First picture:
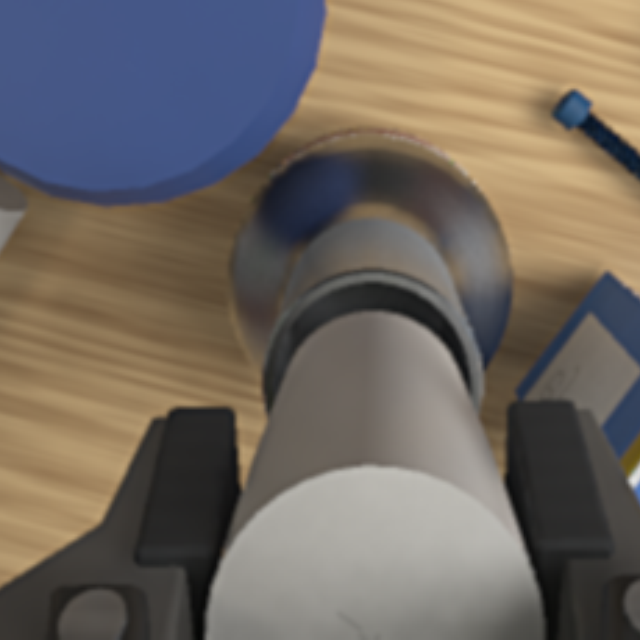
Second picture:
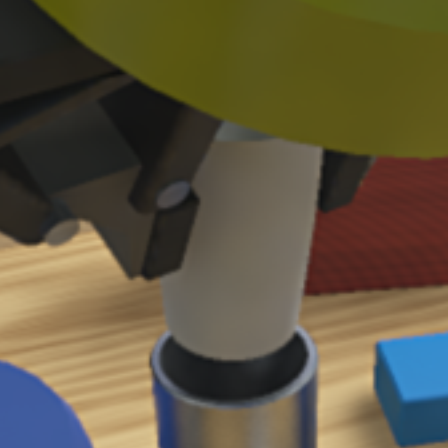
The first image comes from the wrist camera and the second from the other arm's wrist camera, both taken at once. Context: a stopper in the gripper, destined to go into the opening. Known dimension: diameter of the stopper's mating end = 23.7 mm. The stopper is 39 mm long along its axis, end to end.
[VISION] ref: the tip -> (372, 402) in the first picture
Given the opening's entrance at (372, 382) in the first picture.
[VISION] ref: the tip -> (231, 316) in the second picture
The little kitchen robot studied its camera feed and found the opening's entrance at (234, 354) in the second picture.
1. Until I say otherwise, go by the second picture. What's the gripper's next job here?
Tilt the stopper's rear end 3° to the left and 5° away from the viewer, pivoting on its tip. Then guide it straight in.
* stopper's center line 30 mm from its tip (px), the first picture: (374, 561)
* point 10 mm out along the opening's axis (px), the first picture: (372, 411)
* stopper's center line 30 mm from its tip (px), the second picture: (234, 150)
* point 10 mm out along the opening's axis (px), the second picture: (231, 302)
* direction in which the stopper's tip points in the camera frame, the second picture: [-0.07, 0.73, 0.68]
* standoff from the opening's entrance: 7.3 mm
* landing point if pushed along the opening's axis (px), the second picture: (233, 354)
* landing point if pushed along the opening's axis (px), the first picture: (372, 381)
